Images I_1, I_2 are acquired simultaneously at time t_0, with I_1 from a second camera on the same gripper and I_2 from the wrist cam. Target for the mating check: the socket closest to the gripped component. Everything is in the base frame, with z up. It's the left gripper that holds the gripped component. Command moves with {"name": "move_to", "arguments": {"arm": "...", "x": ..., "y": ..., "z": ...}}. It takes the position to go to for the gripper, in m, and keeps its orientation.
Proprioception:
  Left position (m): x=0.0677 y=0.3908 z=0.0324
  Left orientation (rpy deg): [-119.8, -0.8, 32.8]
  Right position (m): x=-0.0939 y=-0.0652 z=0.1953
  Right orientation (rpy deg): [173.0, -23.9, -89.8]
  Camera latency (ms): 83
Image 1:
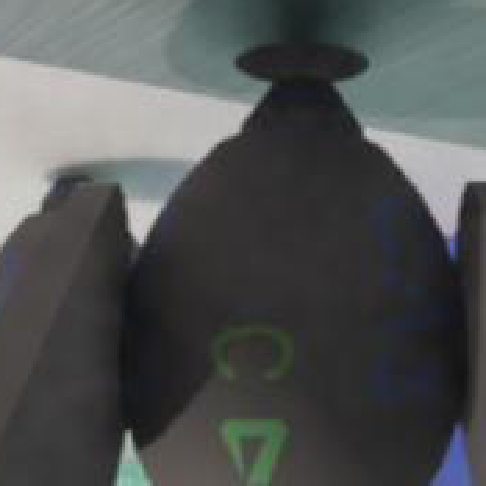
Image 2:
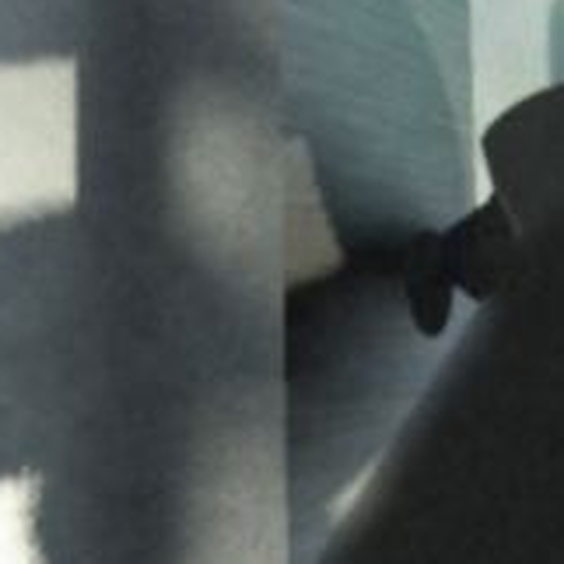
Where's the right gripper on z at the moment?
0.1953 m
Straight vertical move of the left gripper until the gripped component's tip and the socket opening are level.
{"name": "move_to", "arguments": {"arm": "left", "x": 0.0677, "y": 0.3908, "z": 0.0319}}
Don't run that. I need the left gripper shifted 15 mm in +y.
{"name": "move_to", "arguments": {"arm": "left", "x": 0.0677, "y": 0.4058, "z": 0.0324}}
